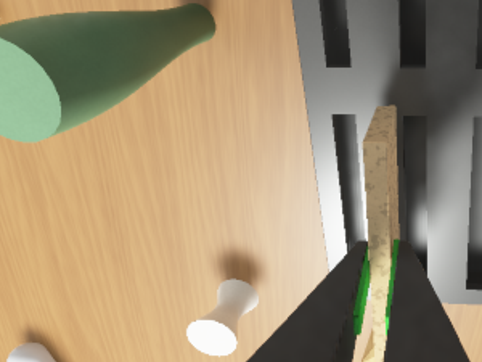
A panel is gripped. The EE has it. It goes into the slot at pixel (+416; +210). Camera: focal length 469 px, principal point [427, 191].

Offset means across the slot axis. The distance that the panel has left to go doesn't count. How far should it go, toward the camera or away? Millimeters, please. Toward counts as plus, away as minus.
-3 mm
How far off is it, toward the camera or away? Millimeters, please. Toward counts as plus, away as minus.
+3 mm
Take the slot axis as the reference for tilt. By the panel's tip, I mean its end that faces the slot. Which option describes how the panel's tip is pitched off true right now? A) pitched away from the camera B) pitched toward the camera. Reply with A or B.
A
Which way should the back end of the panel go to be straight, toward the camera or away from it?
Away from the camera, by 7°.
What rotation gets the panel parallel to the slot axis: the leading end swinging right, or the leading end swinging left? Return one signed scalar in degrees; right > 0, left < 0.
3
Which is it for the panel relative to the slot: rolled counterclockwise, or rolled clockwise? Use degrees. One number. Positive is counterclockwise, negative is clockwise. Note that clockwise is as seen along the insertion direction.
0
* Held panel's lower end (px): [389, 205]
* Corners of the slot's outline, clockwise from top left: [401, 115], [426, 115], [427, 287], [407, 287]
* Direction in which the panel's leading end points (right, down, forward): [-0.01, -0.39, 0.92]
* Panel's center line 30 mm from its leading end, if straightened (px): [375, 259]
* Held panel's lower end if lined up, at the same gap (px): [414, 219]
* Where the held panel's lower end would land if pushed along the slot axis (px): [392, 197]
